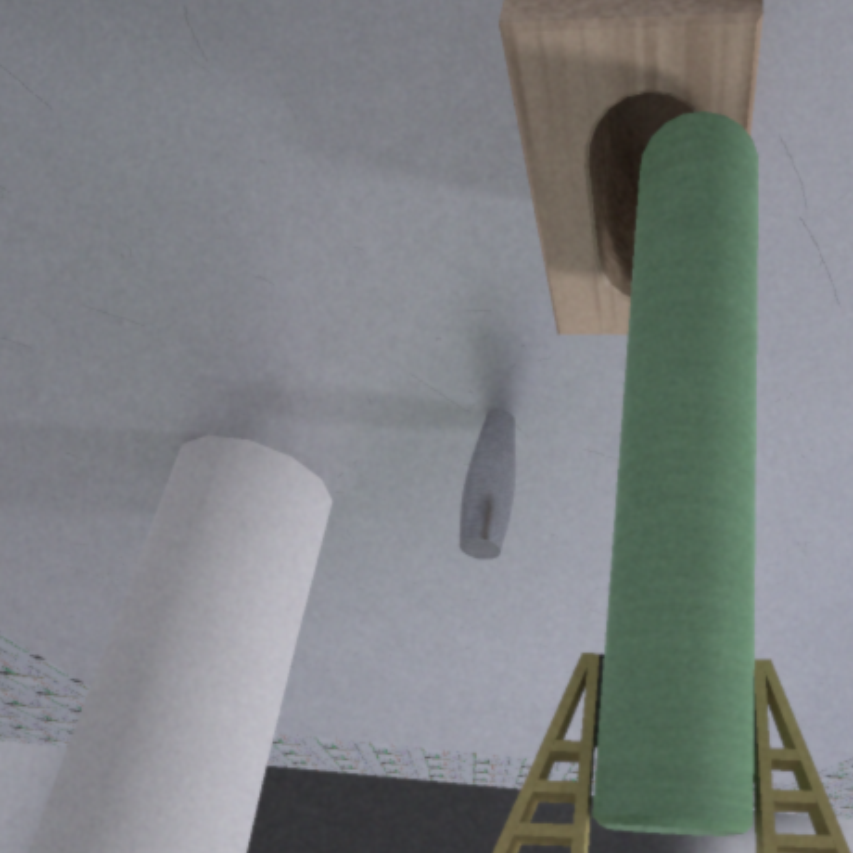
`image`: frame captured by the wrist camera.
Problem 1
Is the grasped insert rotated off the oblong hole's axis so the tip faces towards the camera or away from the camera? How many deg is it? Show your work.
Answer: If it were straight, the grasped insert would be seen about 34° from end-on
It's seen about 40° from end-on
Its tail end leans 40 - 34 = 6° away from the camera, so its tip points towards the camera
Answer: 6° towards
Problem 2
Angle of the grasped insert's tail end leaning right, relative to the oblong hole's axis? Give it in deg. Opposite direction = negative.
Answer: -1
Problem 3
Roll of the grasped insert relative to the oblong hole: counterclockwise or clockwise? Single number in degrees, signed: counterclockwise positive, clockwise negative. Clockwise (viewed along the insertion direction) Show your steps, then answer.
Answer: Across its tip, its midline runs from x=646, y=214 to x=744, y=216
Matched to the oblong hole, that would run from x=646, y=216 to x=745, y=215
So it's rolled about 2° clockwise
Answer: -2
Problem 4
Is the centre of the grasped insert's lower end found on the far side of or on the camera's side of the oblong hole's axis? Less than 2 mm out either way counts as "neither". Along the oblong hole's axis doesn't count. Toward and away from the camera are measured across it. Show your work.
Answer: Tip at x=695, y=215, oblong hole at x=651, y=214
Gap along the axis ≈ 4.6 mm
Pushed straight in, it lands at x=695, y=200
Its miss has a component of 14.8 px towards the camera
Scale that way ≈ 4.75 px/mm
Offset = 14.8 / 4.75 = 3.1 mm
Answer: camera's side
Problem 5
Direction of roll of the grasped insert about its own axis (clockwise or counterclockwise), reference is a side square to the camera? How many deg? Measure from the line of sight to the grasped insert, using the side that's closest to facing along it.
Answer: 2° clockwise
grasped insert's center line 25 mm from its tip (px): x=691, y=313
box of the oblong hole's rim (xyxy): [588, 96, 712, 303]
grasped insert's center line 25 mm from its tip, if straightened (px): x=693, y=302
